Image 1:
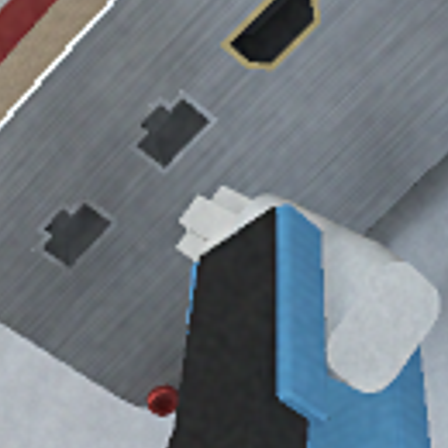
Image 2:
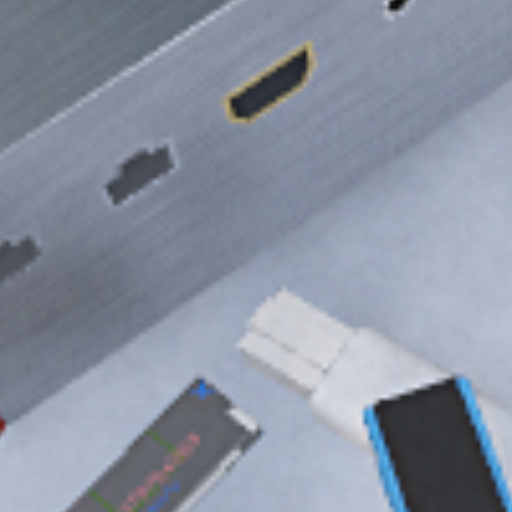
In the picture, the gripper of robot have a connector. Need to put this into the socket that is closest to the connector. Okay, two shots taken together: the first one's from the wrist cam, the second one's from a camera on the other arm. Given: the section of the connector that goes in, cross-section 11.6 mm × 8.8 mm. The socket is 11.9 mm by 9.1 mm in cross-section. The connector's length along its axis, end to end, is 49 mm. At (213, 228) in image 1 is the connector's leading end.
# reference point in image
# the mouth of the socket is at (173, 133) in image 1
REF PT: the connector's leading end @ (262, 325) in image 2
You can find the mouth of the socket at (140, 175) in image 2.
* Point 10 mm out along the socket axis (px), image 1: (182, 157)
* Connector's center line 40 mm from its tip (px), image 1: (346, 305)
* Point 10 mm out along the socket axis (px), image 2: (175, 217)
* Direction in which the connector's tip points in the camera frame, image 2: [-0.84, -0.50, 0.20]
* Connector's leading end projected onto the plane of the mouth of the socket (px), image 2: (141, 178)
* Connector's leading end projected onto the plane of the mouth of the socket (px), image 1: (176, 136)

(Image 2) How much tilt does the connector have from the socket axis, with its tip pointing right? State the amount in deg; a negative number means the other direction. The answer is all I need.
-18

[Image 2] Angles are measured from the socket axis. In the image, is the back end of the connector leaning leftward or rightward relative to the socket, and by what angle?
Rightward, 18°

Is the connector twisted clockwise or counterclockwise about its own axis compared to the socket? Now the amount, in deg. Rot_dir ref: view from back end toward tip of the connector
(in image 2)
0 deg

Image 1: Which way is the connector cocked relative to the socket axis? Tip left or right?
Left

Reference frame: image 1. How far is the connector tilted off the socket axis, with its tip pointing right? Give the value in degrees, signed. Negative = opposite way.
-16

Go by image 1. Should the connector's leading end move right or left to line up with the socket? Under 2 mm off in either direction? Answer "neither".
neither
